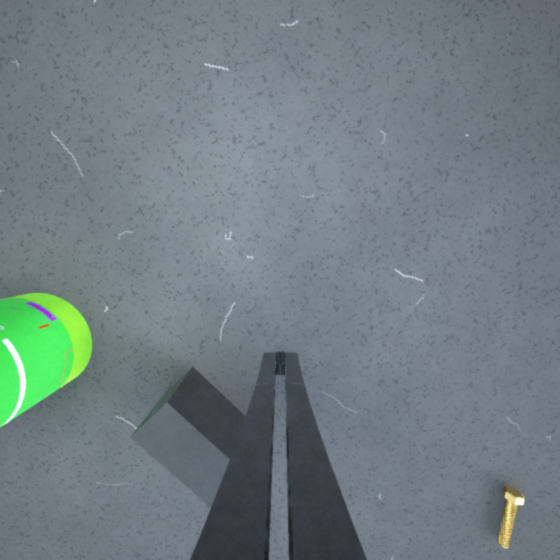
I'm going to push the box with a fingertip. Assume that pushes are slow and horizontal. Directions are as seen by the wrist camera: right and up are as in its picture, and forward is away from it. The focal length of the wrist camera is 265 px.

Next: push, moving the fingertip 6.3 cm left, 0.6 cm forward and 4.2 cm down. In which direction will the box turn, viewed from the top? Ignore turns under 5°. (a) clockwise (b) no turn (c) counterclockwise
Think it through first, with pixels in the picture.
The push goes from [280, 356] to [169, 428].
In the picture, it goes mostly left.
The center of mass is at [206, 435]. Projected to the push's height, it's at [204, 440].
The push's line passes above the center of mass.
Pushing left, above the center of mass, turns it counterclockwise.
Answer: c

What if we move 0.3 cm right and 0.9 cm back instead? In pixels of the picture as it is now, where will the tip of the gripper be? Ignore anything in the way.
[287, 362]
